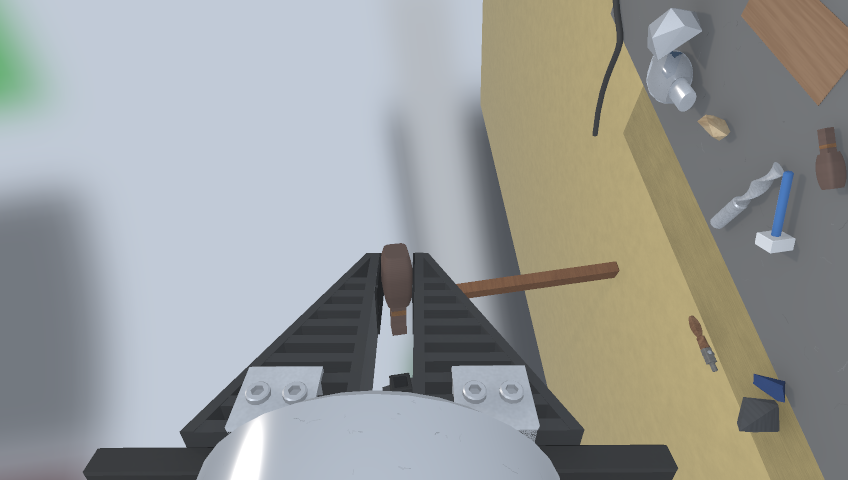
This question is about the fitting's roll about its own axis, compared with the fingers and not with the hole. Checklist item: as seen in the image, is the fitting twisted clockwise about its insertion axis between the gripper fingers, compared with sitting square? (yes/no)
No
